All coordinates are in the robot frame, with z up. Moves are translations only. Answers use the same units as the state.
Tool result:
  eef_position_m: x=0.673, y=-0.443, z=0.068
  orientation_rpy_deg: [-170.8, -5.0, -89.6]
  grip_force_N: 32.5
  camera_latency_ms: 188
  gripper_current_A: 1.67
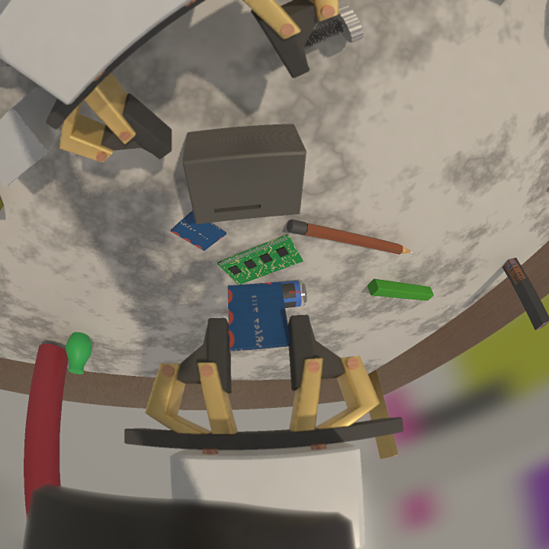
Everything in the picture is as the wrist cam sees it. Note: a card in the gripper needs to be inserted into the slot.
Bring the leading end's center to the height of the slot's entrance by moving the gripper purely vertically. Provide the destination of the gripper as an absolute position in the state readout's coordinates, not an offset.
x=0.673, y=-0.443, z=0.024
